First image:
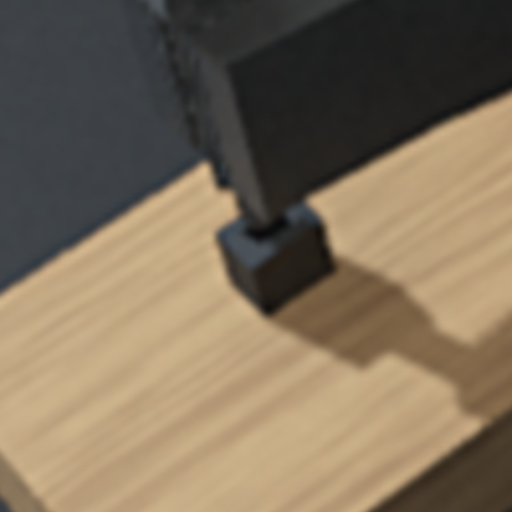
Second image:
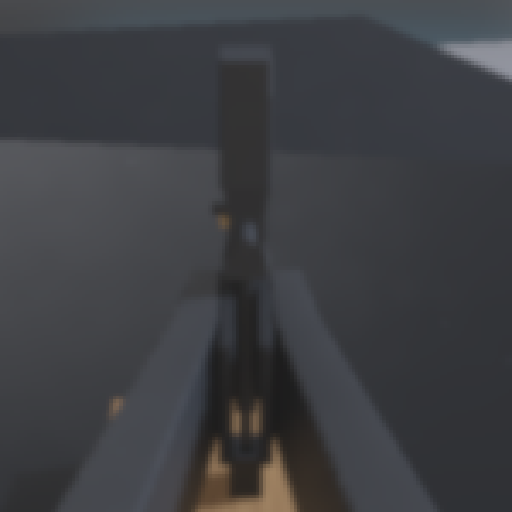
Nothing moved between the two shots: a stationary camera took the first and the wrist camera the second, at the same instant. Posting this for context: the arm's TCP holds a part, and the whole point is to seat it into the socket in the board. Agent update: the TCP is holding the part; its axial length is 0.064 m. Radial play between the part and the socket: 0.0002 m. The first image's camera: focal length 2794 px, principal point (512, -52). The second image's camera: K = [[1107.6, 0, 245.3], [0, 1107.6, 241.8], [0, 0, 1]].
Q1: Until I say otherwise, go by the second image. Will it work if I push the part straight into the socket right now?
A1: Yes. It's lined up and straight, so slide it straight in.
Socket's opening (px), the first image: (269, 225)
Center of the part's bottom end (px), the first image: (266, 214)
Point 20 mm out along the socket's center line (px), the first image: (227, 70)
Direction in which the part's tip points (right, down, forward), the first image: [0.11, 0.71, 0.70]
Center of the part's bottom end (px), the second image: (245, 438)
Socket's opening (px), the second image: (245, 446)
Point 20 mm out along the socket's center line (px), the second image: (245, 337)
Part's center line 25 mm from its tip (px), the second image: (245, 300)
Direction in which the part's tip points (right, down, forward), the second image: [0.00, 0.93, 0.36]
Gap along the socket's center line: 1.5 mm
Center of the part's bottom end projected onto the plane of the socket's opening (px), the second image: (245, 446)
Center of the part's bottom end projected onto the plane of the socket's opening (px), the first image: (268, 225)
